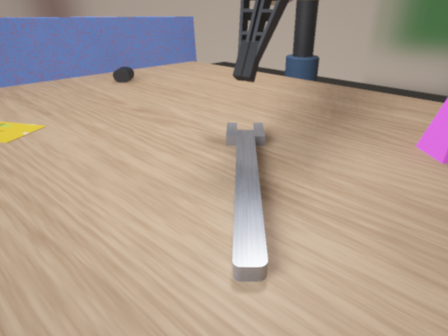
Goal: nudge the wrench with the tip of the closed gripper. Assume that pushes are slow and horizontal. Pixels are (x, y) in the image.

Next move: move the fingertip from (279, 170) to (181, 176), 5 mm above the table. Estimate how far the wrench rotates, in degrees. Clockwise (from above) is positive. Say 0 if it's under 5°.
25
